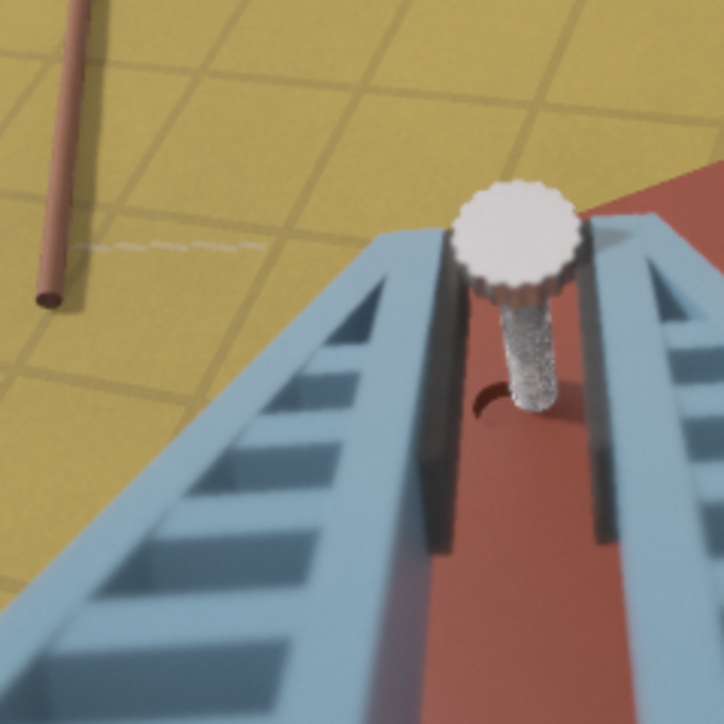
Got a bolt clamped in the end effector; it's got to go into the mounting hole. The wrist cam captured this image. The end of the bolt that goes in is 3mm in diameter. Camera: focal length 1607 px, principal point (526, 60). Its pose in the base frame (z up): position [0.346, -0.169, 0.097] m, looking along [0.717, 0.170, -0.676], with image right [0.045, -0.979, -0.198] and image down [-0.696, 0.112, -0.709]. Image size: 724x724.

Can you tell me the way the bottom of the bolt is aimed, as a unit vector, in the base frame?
[0.08, 0.14, -0.99]
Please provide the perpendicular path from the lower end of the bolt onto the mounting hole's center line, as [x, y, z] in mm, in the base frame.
[-0.5, 2.4, 0.0]
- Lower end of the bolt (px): (534, 392)
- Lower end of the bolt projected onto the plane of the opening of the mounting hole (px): (535, 395)
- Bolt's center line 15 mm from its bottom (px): (519, 259)
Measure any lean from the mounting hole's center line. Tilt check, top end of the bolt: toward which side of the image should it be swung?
Left
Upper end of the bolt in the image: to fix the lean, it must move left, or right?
left
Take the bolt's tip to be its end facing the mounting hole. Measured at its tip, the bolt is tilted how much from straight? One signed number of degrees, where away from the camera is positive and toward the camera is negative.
+7°
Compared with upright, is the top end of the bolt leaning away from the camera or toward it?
toward
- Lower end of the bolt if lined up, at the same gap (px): (497, 401)
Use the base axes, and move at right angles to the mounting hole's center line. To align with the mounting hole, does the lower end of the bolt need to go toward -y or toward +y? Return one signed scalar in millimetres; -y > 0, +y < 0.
-2.4
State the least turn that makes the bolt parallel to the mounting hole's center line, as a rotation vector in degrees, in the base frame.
[-8, 5, 0]
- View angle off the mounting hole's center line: 36°
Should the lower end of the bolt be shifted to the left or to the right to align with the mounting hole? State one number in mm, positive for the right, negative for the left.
-2.4
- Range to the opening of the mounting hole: 10.5 cm
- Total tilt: 9°
